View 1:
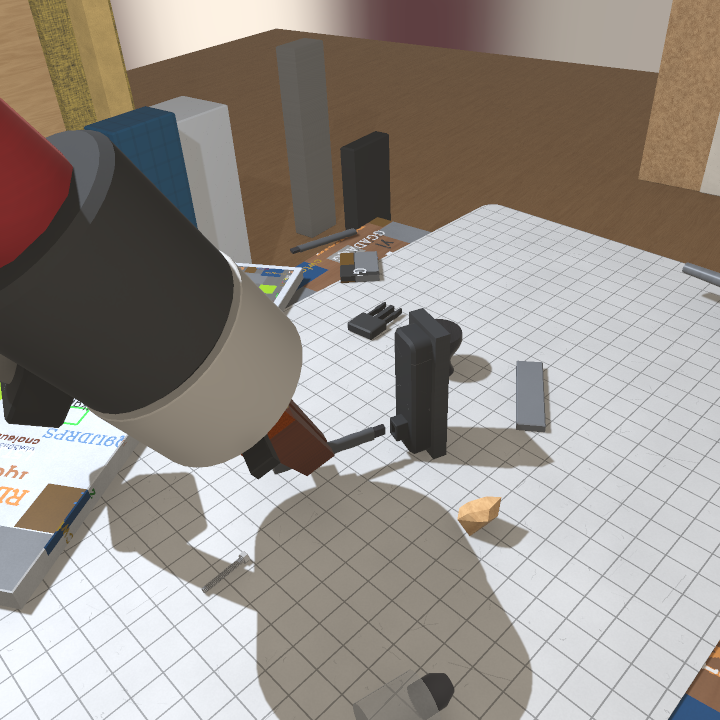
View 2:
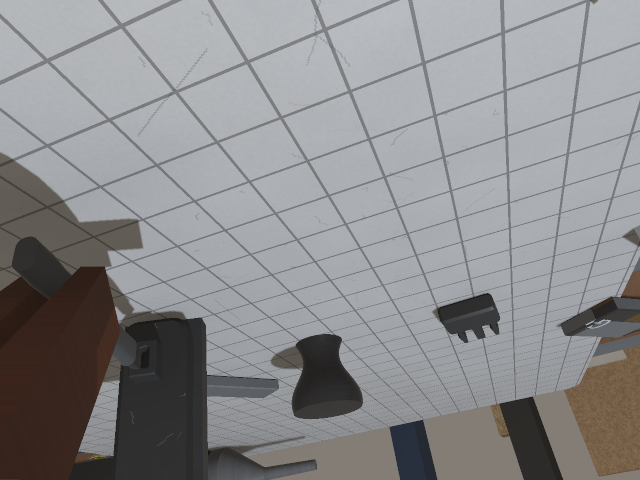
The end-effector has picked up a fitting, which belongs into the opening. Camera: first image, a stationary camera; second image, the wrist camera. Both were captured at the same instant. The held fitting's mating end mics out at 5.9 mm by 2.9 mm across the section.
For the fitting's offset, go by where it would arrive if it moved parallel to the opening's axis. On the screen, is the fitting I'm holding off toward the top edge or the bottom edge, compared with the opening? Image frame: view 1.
top

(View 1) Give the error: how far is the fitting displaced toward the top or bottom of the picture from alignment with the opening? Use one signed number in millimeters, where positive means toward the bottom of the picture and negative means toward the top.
-2 mm

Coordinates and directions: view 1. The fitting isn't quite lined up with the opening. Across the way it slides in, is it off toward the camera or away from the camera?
toward
